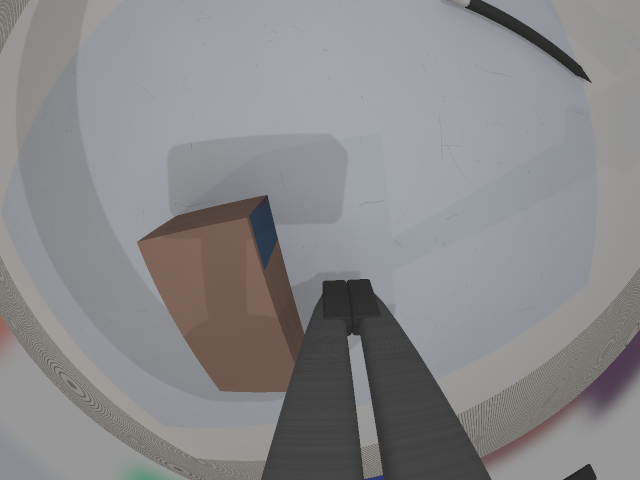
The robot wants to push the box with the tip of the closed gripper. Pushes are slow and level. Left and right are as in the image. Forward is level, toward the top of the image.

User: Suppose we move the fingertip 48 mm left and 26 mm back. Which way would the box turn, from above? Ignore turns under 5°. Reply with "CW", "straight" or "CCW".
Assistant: CW

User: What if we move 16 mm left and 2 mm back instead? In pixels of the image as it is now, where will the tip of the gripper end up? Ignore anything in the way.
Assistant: [311, 292]

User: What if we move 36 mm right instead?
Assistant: [420, 285]
